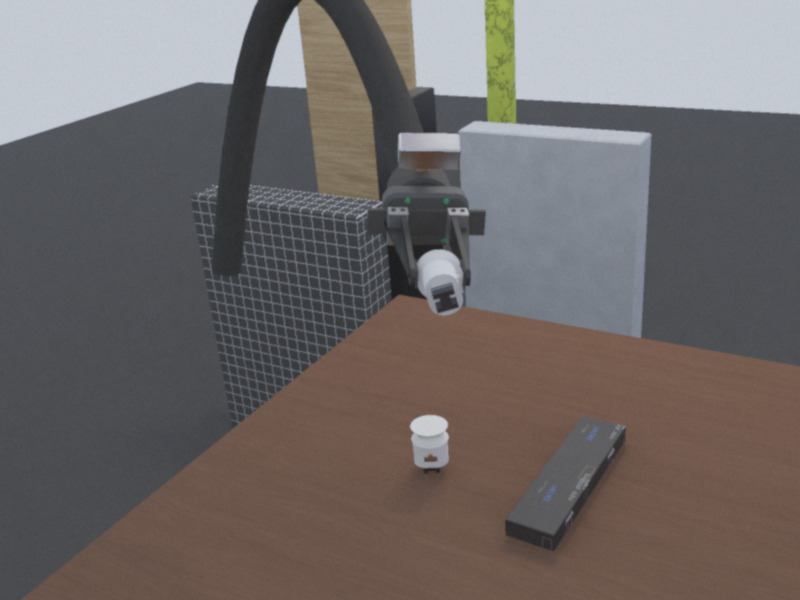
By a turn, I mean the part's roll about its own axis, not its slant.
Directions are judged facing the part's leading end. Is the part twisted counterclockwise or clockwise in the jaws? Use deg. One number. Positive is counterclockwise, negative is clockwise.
18.2

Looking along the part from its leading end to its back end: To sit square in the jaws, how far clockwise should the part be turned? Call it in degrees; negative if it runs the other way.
18.2

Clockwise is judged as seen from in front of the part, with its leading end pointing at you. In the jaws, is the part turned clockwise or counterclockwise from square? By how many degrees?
18.2° counterclockwise

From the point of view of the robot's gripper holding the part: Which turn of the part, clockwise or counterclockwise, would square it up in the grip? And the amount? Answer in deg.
18.2° counterclockwise
